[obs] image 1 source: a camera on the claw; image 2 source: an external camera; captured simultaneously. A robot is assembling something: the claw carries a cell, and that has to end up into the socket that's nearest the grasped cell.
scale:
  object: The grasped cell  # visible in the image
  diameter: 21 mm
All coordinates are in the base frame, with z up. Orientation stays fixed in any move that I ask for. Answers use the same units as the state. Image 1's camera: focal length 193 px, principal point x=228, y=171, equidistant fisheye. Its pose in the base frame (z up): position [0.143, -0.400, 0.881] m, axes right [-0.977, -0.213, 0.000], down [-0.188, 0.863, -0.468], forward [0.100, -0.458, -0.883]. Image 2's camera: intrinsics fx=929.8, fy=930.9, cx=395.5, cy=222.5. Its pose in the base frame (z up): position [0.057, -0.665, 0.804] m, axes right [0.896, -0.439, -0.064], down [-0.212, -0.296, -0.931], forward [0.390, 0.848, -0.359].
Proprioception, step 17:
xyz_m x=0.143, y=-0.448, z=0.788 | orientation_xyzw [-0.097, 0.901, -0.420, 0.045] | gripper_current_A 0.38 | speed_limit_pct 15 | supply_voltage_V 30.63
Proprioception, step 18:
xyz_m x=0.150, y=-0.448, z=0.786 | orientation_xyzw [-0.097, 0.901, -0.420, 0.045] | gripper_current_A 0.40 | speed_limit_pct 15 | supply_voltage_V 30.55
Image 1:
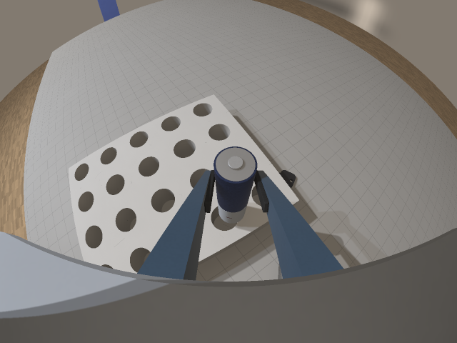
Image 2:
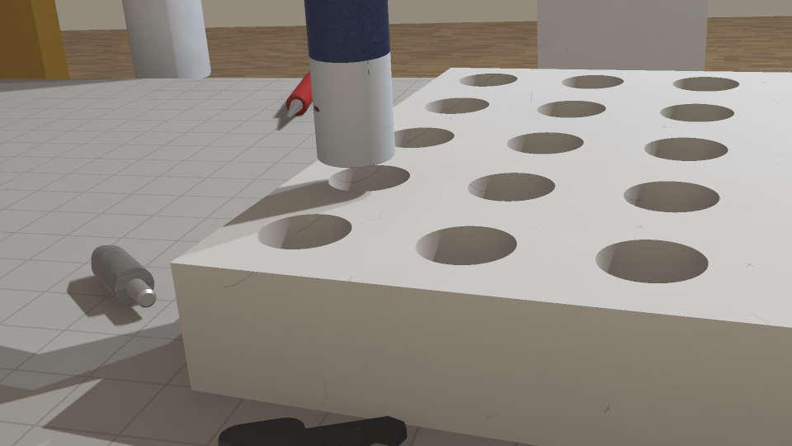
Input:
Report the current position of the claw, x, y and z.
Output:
x=0.150, y=-0.448, z=0.786
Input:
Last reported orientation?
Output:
[-0.097, 0.901, -0.420, 0.045]
